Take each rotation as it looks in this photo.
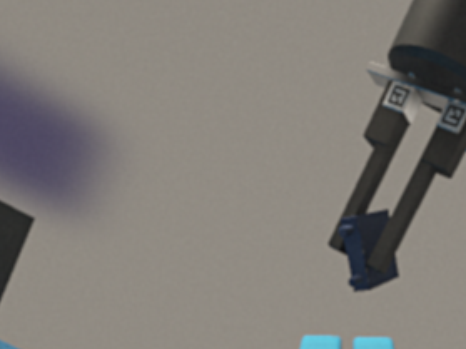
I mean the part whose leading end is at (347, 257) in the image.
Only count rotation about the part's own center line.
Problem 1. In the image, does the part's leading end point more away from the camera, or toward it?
Toward
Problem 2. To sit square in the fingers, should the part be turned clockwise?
Yes
